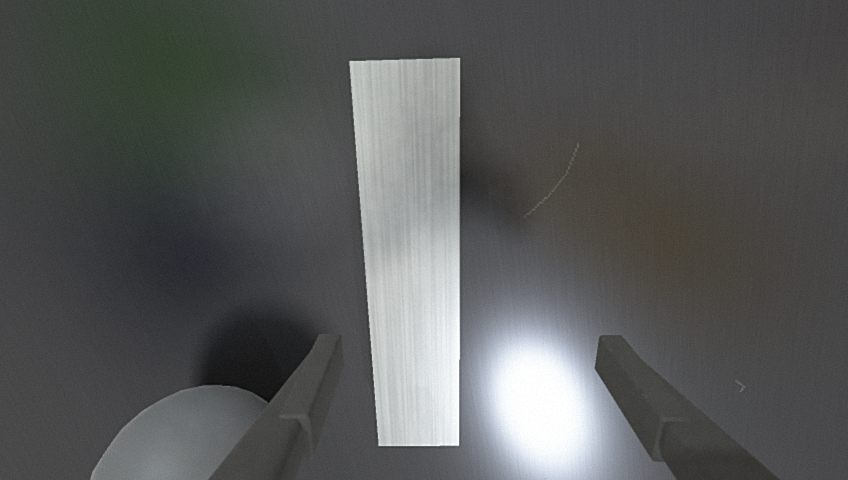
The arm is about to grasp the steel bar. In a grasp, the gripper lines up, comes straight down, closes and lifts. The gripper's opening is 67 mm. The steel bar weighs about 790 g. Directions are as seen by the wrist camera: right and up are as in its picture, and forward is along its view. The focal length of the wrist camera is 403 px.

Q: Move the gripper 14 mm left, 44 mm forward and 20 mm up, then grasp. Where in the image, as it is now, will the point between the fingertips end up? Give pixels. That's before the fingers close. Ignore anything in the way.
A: [419, 265]

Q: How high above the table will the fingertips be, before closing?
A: 11 mm

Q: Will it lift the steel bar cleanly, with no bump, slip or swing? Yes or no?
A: Yes
